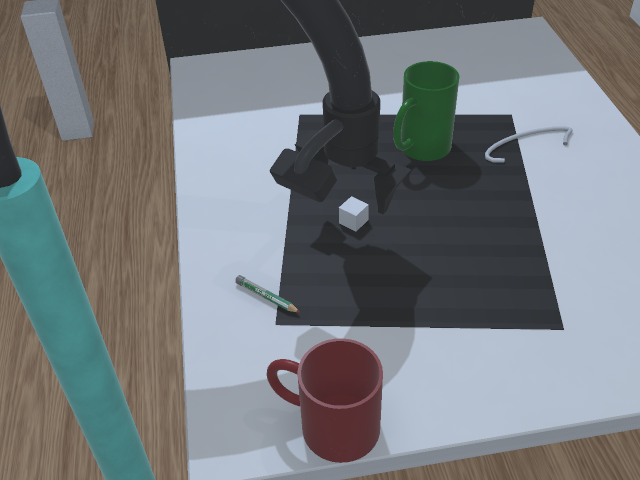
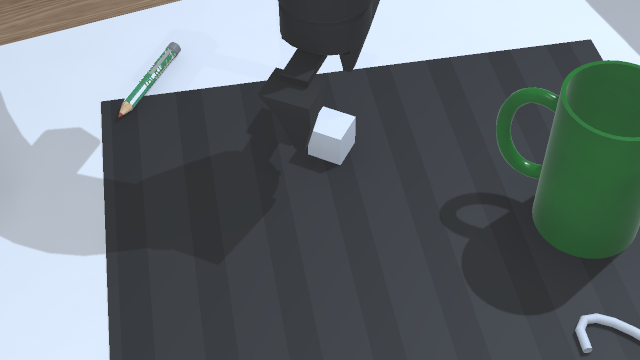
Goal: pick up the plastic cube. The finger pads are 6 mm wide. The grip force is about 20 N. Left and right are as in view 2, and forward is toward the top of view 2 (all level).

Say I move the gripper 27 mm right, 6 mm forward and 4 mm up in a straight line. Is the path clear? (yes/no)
yes
